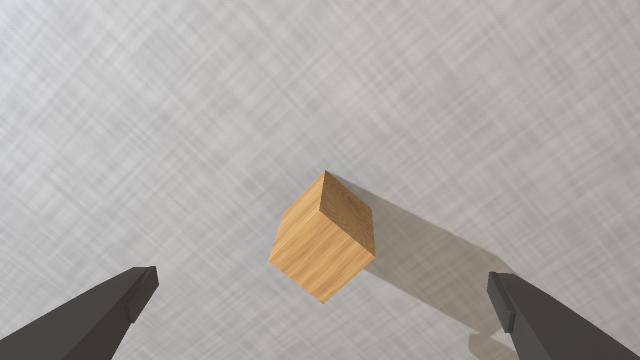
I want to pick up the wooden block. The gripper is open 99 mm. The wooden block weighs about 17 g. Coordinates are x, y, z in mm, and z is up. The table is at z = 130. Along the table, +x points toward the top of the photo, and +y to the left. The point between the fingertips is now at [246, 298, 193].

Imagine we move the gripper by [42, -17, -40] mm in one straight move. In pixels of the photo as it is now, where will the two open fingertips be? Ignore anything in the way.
[234, 111] and [525, 109]

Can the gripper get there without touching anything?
Yes

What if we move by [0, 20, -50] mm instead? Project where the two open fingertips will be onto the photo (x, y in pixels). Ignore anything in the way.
[157, 204] and [403, 206]

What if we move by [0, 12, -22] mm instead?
[147, 239] and [433, 242]

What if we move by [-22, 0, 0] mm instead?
[166, 331] and [478, 339]

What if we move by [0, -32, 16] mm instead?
[250, 312] and [629, 320]

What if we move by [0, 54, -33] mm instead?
[51, 220] and [311, 223]

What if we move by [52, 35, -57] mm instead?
[107, 72] and [369, 69]

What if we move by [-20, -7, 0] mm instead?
[186, 328] and [500, 336]
